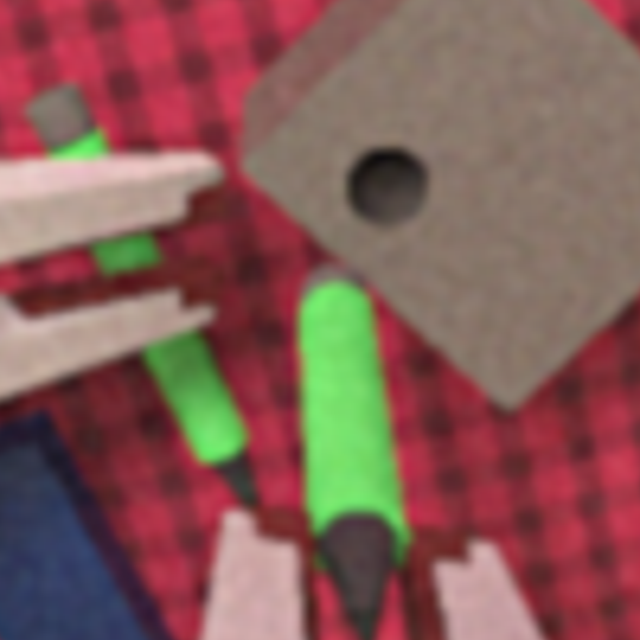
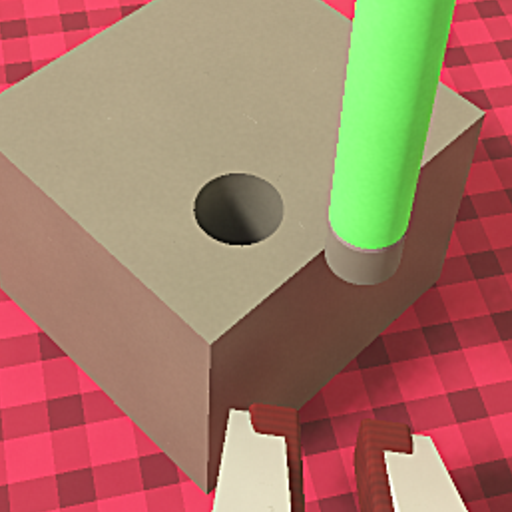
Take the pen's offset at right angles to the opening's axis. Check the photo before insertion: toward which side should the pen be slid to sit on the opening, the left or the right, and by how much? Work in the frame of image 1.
The right, 11 mm
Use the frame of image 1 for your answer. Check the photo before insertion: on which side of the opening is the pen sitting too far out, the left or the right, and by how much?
The left, 11 mm
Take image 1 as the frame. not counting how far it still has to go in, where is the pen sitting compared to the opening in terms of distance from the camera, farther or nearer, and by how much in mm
farther, 16 mm
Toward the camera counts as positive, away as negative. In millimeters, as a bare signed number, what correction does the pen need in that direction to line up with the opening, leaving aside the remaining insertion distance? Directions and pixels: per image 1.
16
